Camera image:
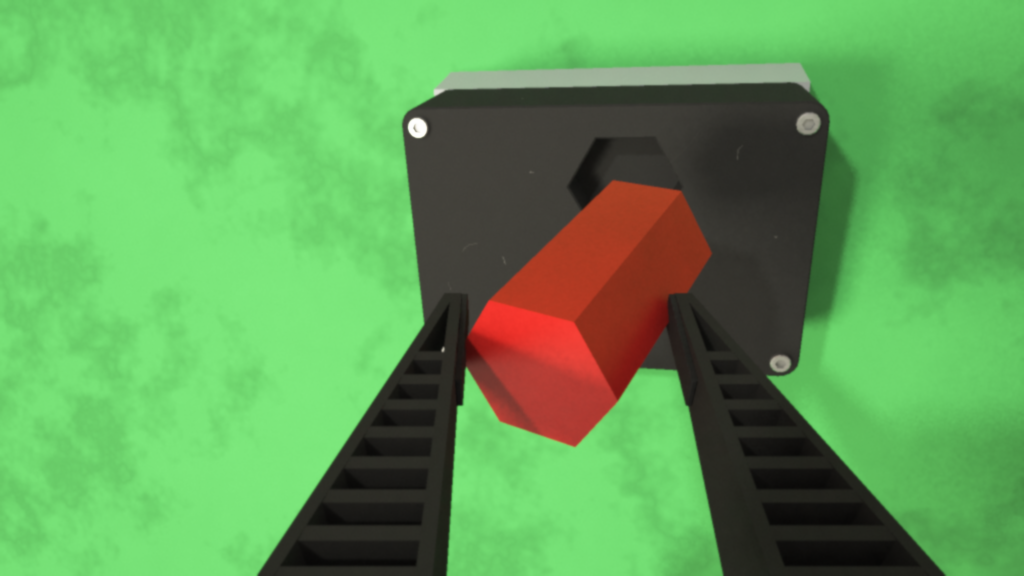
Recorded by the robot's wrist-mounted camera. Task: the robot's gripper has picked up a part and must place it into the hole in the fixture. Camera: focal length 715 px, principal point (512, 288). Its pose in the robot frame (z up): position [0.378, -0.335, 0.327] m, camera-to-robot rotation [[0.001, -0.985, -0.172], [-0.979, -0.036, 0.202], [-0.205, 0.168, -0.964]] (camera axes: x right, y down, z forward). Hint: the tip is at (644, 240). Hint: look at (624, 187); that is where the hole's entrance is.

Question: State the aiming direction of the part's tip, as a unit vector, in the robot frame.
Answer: [0.35, -0.31, -0.88]
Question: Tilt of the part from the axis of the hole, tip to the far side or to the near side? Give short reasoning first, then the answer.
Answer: Tip at (644, 240)
50 mm back along its center line: (540, 368)
If it were straight, that would be at (633, 349)
The difference has a component of 42.7 px to the far side
At about 5.31 px/mm, that's 42.7 / 5.31 = 8.0 mm
Its back end leans asin(8.0 / 50) = 9° that way, so its tip points to the near side
Answer: near side
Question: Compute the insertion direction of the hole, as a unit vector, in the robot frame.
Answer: [0.24, 0.00, -0.97]
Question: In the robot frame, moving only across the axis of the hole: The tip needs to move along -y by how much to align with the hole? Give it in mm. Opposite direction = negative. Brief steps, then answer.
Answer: Move right ≈ -6.7 mm, along [-0.12, -0.99, -0.03]
Move to the far side ≈ 2.6 mm, along [-0.96, 0.13, -0.24]
y: -6.7 × -0.99 + 2.6 × 0.13 = 7.0 mm
Answer: -7.0
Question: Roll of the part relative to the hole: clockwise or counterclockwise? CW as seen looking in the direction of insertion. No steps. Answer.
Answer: clockwise
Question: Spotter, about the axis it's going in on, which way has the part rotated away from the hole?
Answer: Clockwise
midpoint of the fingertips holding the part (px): (567, 305)
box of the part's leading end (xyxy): [585, 181, 708, 295]
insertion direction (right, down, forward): [0.20, -0.40, 0.89]
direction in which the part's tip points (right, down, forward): [0.49, -0.48, 0.73]
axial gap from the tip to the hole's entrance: 47.7 mm
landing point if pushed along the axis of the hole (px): (649, 181)
